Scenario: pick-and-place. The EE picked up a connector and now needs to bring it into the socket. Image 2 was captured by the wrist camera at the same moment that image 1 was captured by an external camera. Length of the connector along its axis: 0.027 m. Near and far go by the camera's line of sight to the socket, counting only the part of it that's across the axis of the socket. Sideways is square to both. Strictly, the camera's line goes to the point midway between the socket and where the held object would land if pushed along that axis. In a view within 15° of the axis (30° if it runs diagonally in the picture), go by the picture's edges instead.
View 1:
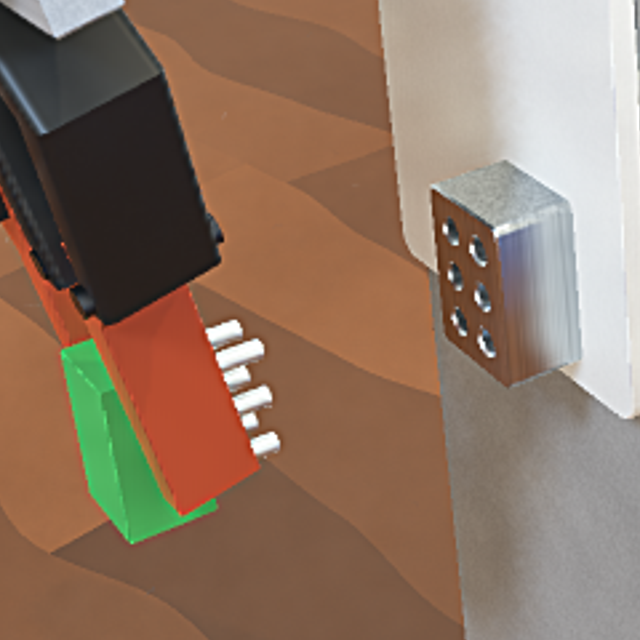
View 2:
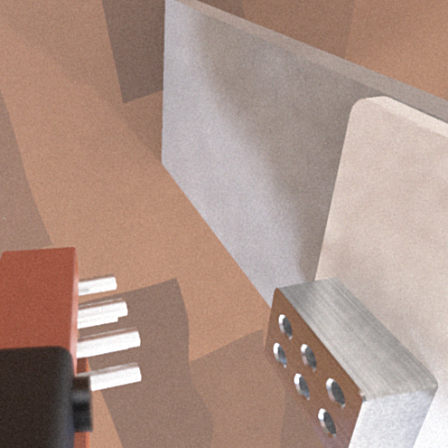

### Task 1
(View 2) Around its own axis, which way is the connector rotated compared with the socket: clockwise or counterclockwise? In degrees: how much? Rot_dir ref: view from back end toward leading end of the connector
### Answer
counterclockwise, 4°
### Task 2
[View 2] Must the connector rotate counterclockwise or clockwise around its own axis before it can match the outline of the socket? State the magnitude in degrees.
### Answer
clockwise, 4°
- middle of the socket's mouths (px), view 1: (468, 286)
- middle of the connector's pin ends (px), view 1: (256, 385)
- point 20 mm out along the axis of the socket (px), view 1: (353, 329)
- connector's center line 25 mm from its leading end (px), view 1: (103, 442)
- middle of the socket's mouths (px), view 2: (305, 372)
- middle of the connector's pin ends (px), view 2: (125, 323)
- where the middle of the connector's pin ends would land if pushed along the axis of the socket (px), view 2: (283, 293)
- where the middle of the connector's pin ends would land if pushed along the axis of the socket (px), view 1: (439, 316)
